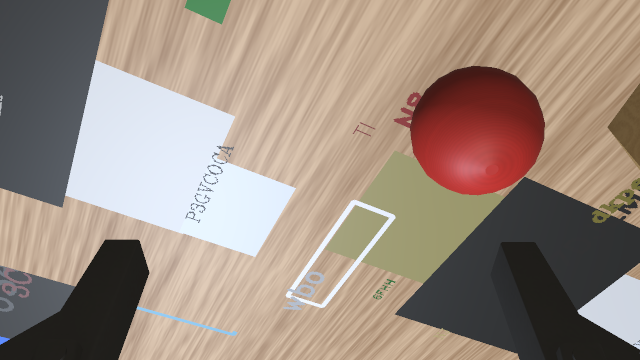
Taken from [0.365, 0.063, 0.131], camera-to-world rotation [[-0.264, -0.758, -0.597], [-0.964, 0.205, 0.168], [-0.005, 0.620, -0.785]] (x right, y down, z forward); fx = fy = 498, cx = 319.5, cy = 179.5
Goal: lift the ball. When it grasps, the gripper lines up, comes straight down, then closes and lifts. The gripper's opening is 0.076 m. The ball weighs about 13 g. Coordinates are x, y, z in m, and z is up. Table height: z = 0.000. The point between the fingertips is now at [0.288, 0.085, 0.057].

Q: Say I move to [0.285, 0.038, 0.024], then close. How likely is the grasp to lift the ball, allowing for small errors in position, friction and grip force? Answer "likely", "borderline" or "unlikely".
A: borderline
